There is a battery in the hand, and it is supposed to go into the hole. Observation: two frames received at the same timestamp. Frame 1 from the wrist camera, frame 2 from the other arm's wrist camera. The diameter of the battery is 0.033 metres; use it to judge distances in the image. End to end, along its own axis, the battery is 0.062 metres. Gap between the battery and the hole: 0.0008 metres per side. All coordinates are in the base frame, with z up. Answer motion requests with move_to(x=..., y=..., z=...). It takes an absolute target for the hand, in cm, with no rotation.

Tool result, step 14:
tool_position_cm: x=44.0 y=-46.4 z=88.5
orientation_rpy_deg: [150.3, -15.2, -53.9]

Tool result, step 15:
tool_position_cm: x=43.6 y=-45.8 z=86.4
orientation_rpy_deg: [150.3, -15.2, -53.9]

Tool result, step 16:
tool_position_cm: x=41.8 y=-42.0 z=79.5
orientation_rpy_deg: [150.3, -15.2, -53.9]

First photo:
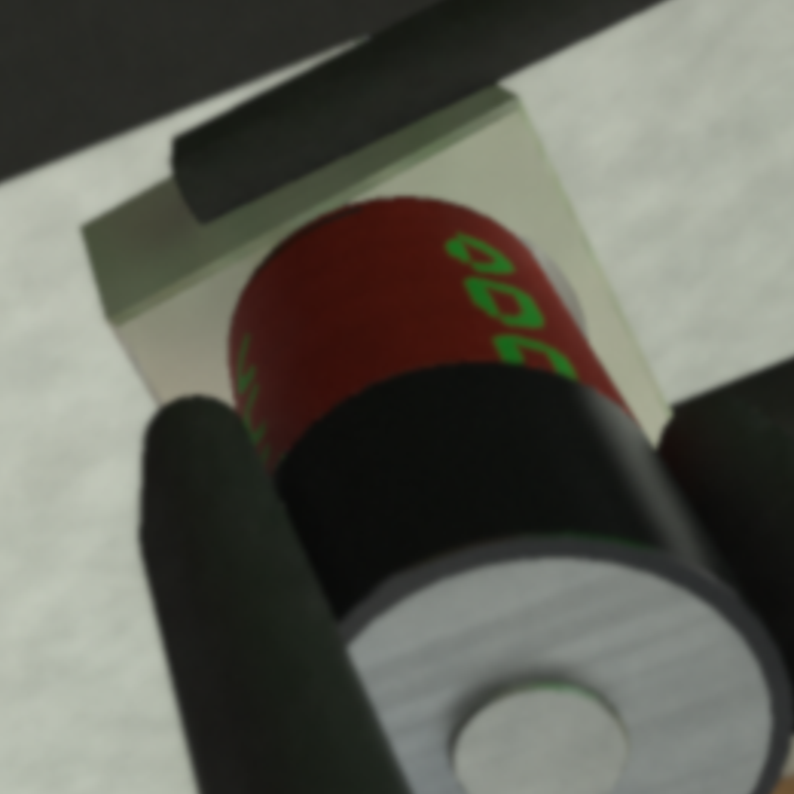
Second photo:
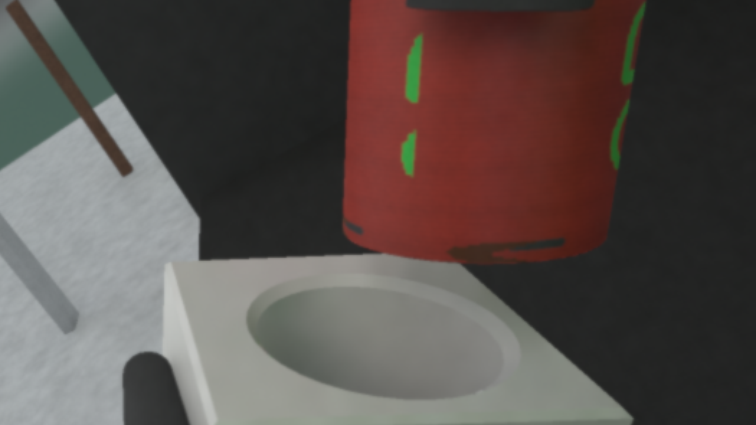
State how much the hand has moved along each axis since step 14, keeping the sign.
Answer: x=-2.2 y=4.4 z=-9.0
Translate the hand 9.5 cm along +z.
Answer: move_to(x=41.8, y=-42.0, z=89.0)
